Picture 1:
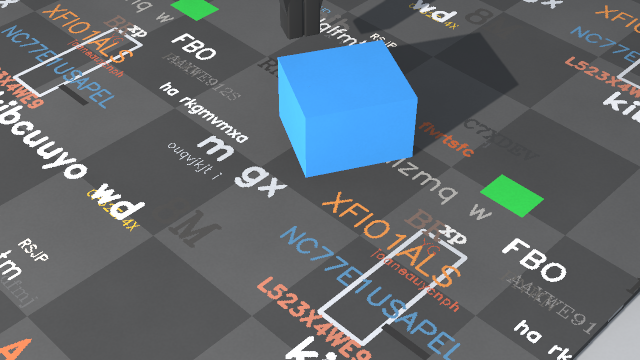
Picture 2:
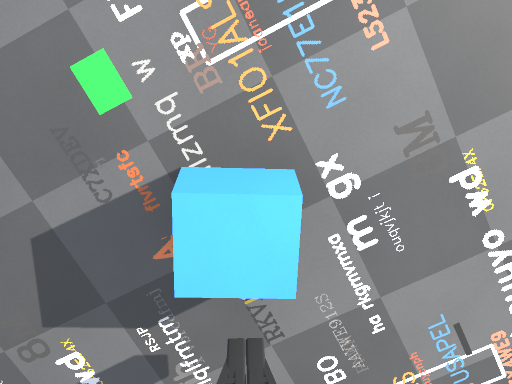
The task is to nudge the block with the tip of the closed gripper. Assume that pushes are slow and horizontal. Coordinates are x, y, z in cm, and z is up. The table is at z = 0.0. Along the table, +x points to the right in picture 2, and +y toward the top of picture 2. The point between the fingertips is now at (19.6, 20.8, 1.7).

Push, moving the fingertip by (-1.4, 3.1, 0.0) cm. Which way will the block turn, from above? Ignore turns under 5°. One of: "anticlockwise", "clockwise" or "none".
clockwise

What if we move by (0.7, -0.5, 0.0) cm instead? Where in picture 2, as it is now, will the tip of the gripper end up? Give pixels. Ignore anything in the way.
(265, 361)

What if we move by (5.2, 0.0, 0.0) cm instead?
(400, 347)

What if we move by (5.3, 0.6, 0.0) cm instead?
(405, 332)
